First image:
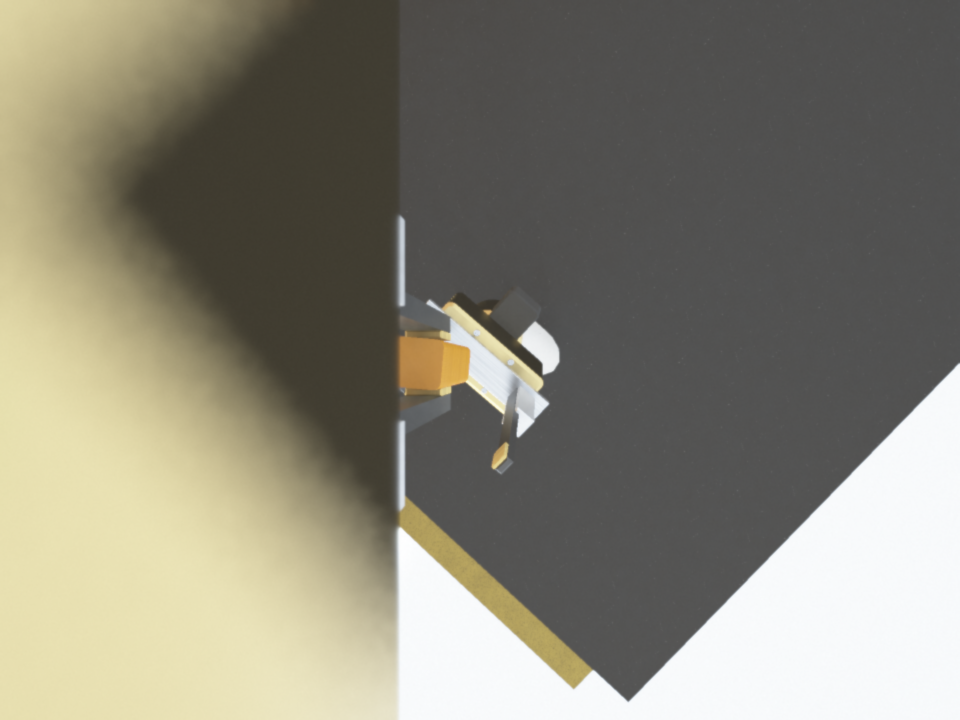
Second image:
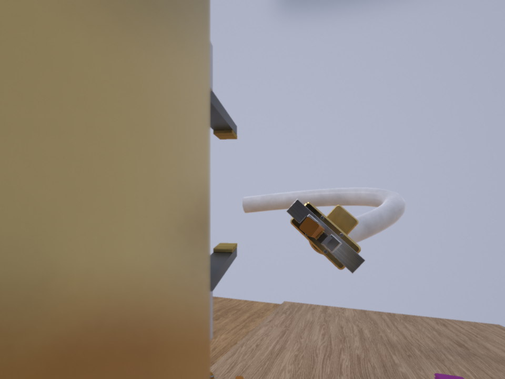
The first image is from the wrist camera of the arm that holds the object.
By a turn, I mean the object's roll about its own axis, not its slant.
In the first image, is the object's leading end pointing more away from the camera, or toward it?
away

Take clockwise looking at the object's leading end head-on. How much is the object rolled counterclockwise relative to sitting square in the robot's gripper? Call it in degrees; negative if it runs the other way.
5

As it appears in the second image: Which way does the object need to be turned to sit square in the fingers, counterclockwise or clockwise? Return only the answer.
clockwise

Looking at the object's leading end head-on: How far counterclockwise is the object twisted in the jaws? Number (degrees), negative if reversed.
5
